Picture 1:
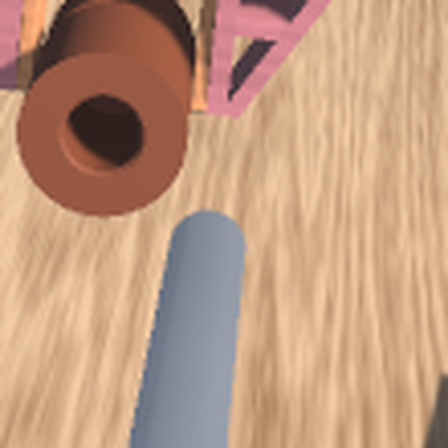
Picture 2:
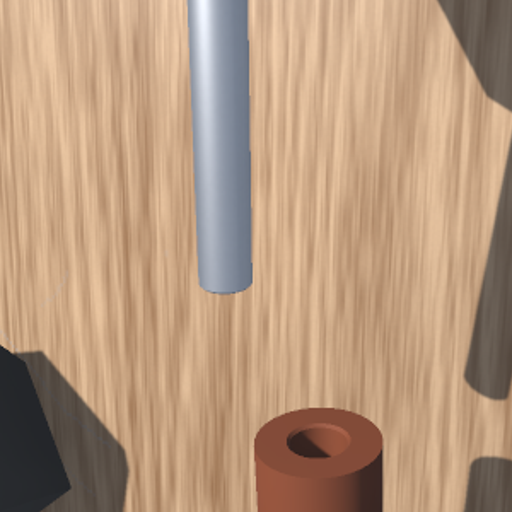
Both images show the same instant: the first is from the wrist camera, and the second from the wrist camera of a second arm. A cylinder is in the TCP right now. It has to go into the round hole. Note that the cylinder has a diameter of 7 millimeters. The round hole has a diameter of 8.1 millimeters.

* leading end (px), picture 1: (207, 245)
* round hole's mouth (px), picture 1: (102, 135)
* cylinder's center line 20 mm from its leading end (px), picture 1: (194, 334)
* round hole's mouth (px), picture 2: (318, 440)
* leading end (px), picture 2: (225, 284)
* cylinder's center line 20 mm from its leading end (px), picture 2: (221, 133)
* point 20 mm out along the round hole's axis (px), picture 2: (314, 306)
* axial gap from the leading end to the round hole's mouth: 22.9 mm
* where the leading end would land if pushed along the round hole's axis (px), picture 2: (235, 437)
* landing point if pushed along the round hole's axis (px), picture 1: (212, 158)

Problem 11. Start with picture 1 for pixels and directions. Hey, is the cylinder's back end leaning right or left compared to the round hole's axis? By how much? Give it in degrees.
2 deg left

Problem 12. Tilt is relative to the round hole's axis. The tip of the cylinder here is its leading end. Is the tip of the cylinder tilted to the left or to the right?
The tip is tilted to the right.

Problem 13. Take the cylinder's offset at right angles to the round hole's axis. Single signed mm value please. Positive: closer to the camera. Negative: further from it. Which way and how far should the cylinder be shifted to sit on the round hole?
0.8

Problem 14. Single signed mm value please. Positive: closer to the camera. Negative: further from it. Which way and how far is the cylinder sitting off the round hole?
-0.8

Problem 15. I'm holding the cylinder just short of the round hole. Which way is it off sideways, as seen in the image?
Right.

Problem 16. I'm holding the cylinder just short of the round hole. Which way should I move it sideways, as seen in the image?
Left.

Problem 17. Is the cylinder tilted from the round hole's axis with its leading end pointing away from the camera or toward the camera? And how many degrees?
2 deg away
